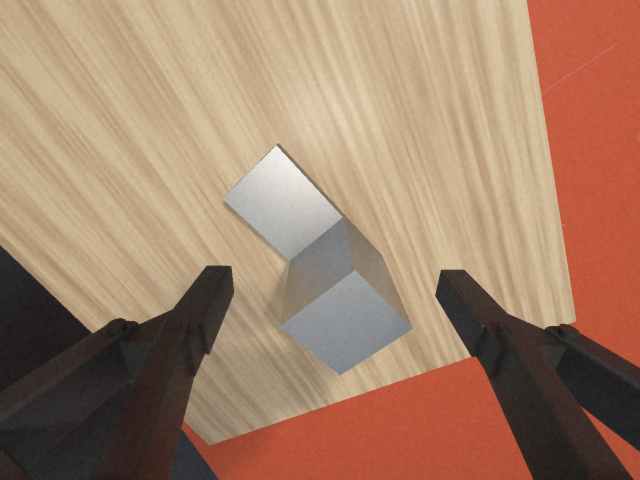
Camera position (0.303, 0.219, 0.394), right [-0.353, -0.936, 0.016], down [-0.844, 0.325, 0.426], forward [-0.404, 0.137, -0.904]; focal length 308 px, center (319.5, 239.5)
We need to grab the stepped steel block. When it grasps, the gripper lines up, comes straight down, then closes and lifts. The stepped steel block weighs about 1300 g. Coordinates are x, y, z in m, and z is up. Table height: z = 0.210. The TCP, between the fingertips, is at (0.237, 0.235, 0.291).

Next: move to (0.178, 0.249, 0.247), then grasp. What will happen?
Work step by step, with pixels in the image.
Open fingertips: (275, 325) and (408, 326)
Their height above the table: 0.037 m
Way in: clear.
The fingers overlap it by 0.035 m from their tips.
They meet a corner or a slope.
That's too steep for friction to hold.
Answer: It slips out as the fingers close.

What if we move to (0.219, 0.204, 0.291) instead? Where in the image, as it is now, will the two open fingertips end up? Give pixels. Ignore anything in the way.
(322, 293) and (519, 296)

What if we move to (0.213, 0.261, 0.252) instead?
(227, 291) and (373, 293)

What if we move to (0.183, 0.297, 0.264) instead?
(191, 363) and (332, 364)

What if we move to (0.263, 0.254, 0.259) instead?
(186, 209) and (361, 213)
